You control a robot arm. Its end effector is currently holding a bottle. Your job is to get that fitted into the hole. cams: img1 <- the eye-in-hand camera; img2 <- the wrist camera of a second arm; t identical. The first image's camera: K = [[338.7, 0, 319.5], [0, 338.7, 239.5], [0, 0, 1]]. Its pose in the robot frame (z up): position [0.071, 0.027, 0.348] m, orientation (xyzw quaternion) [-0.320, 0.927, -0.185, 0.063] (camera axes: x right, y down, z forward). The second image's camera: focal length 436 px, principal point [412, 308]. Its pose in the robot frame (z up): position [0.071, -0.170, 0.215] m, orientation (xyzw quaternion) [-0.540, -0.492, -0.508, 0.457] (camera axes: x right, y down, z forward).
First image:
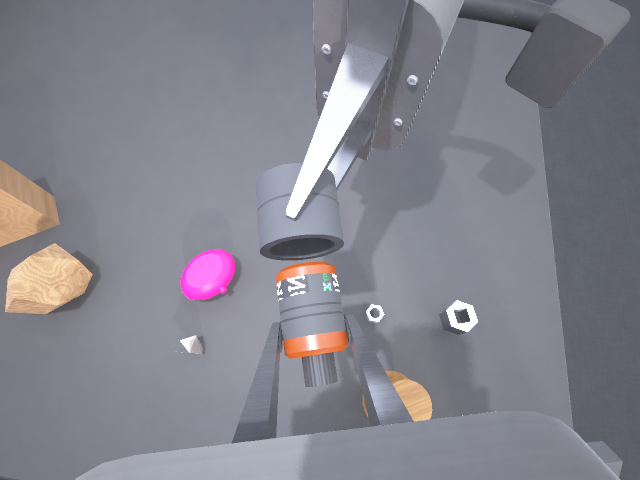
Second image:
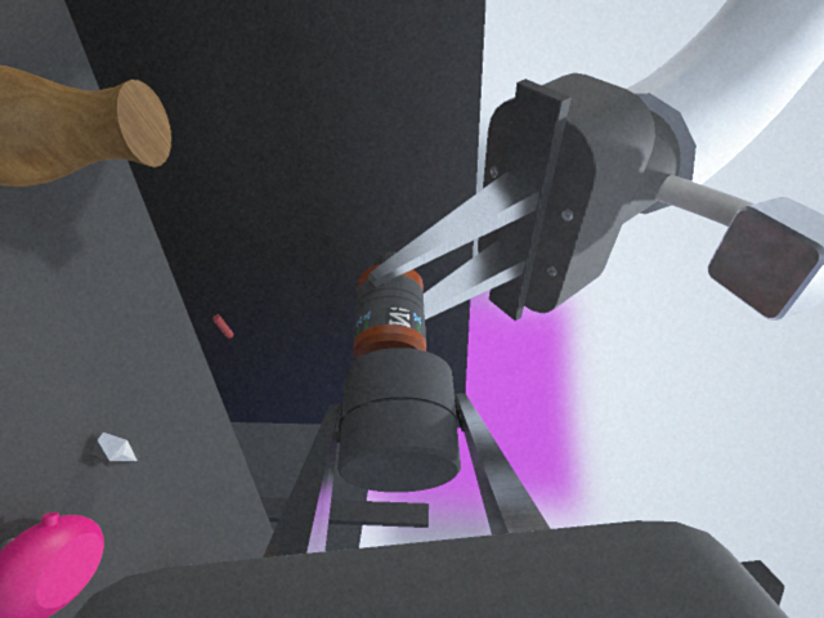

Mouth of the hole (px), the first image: [302, 248]
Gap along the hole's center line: 9.0 mm

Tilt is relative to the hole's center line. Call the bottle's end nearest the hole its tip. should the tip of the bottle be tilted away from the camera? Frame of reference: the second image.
no

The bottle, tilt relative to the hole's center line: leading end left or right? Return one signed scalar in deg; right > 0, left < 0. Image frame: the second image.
0
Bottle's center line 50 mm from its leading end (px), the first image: [321, 383]
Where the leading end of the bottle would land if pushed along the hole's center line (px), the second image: [389, 378]
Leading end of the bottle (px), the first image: [305, 269]
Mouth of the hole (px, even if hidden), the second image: [398, 378]

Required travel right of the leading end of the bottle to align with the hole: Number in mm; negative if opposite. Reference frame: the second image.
3.3
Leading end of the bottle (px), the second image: [390, 357]
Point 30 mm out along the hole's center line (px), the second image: [398, 315]
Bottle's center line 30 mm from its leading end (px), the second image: [390, 297]
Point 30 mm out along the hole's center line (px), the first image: [309, 313]
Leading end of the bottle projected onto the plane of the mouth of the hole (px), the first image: [303, 250]
